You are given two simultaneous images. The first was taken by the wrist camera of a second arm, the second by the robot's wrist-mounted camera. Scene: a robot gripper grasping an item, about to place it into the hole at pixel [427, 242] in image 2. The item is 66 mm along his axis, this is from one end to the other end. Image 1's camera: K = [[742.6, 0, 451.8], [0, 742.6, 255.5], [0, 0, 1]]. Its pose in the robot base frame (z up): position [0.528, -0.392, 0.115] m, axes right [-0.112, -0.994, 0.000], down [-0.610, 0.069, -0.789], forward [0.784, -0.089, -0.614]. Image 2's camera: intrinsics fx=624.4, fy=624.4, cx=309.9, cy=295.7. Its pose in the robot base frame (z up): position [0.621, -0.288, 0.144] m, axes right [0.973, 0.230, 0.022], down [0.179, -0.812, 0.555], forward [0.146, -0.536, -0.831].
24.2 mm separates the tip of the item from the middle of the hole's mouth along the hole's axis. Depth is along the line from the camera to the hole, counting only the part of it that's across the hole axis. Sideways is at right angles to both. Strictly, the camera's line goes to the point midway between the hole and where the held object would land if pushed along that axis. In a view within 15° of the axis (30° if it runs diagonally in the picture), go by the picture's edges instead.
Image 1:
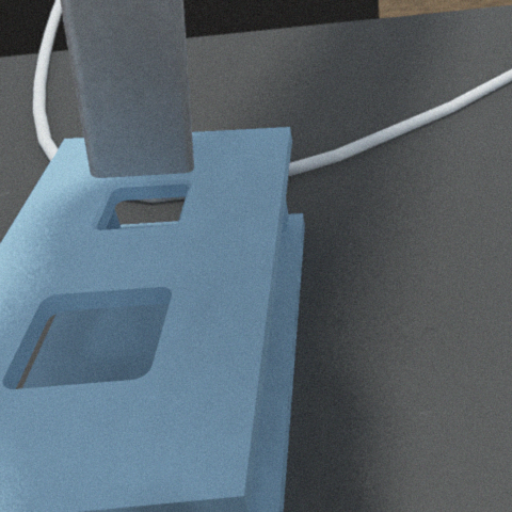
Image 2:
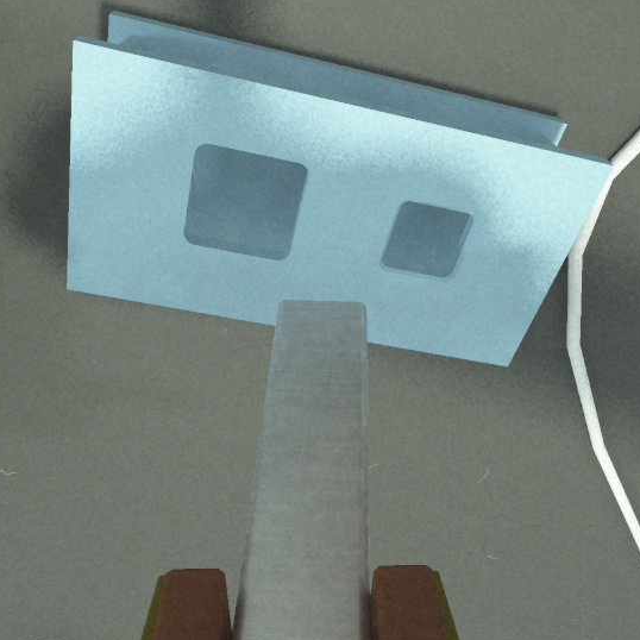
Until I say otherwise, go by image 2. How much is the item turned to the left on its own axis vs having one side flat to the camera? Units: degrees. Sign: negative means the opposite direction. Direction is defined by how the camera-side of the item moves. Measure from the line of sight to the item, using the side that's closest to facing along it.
3
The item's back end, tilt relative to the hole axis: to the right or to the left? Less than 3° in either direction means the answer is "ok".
Left
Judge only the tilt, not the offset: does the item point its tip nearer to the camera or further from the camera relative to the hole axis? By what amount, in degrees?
Nearer, 7°
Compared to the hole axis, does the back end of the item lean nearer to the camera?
No
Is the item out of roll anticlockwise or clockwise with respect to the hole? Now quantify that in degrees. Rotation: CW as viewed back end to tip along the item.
Anticlockwise, 14°
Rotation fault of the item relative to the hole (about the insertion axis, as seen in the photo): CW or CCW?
CCW
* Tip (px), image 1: (141, 149)
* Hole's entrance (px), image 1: (143, 203)
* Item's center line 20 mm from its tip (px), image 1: (127, 34)
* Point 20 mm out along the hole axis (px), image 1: (116, 115)
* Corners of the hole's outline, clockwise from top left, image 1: (112, 185), (189, 180), (176, 223), (92, 228)
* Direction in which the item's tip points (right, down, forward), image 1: [-0.16, 0.76, 0.63]
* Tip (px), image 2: (322, 332)
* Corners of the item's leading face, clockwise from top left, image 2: (277, 299), (367, 302), (363, 362), (281, 359)
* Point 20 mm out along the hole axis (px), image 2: (447, 295)
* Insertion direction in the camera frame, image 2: [-0.02, -0.56, 0.83]
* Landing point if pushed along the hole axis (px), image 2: (318, 264)
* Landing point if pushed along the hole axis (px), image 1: (174, 263)
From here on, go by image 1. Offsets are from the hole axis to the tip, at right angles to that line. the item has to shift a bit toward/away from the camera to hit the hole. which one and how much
away, 23 mm
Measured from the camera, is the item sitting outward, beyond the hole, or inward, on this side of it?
Inward
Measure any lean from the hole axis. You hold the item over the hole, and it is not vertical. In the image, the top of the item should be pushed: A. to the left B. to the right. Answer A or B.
A
